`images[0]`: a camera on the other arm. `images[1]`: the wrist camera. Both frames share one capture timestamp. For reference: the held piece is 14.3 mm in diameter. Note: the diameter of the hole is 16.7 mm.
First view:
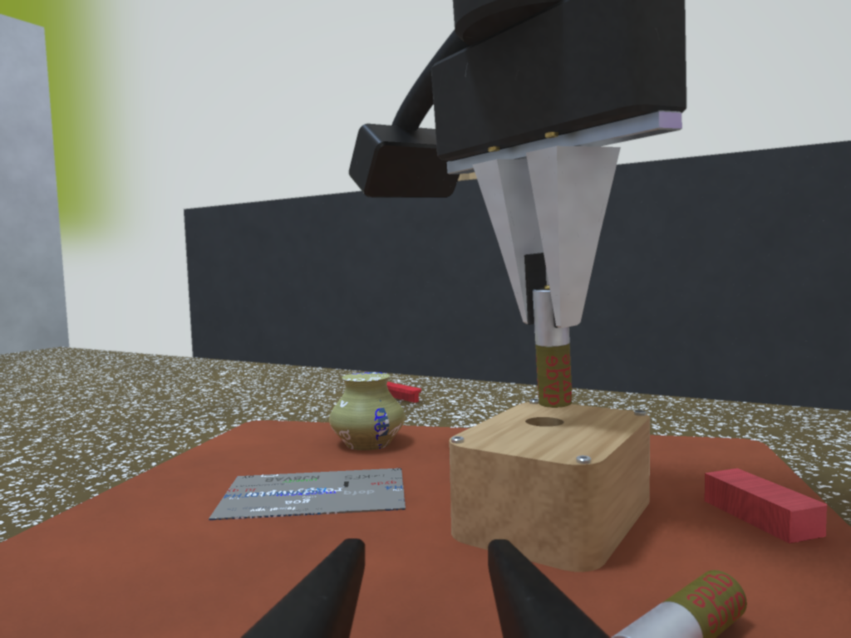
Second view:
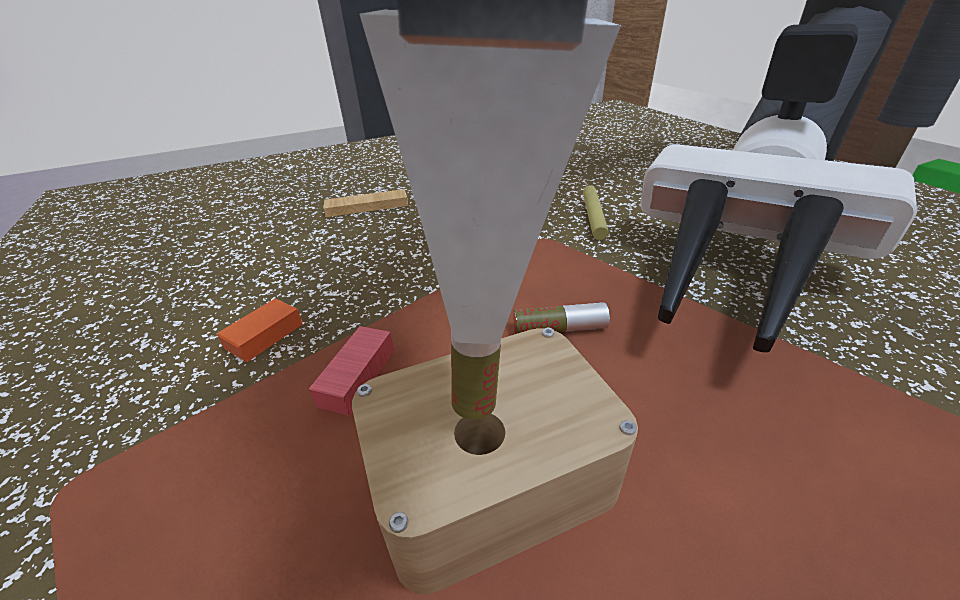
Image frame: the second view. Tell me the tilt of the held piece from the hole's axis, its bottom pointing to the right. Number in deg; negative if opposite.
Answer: -4

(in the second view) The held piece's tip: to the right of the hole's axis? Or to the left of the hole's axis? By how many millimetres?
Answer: 1.4 mm left

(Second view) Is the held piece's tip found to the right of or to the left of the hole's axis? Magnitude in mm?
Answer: 1.4 mm left

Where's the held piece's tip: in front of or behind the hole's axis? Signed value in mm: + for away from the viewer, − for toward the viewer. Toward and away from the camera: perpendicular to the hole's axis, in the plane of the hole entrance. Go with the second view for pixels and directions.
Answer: 5.1

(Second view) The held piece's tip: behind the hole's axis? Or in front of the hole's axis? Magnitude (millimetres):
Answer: 5.1 mm behind
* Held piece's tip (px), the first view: [555, 403]
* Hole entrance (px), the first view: [544, 421]
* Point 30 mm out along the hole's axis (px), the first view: [543, 354]
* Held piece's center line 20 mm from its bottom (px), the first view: [553, 358]
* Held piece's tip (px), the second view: [473, 402]
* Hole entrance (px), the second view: [479, 432]
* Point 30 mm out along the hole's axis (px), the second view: [476, 366]
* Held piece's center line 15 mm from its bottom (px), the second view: [475, 369]
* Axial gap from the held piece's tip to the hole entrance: 8.7 mm
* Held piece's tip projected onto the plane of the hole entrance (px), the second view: [474, 419]
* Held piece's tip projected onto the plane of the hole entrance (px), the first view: [555, 423]

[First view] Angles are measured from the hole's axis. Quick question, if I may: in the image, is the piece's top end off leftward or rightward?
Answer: It is off 2° leftward.
